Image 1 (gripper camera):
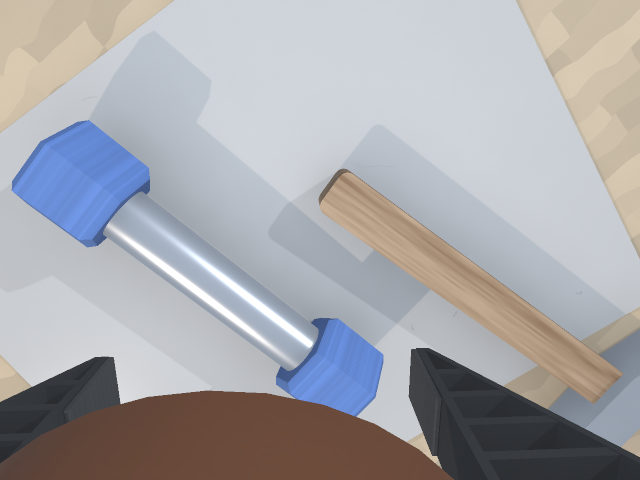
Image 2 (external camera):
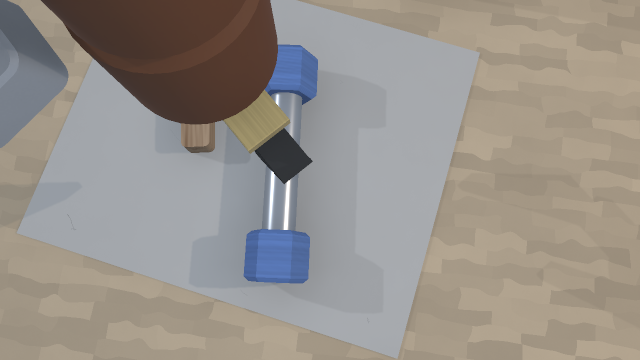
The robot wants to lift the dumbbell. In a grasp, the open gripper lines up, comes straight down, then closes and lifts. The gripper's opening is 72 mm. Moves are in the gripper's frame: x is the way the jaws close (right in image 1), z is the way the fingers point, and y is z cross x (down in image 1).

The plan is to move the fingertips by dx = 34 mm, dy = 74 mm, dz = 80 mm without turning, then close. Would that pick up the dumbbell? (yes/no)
no
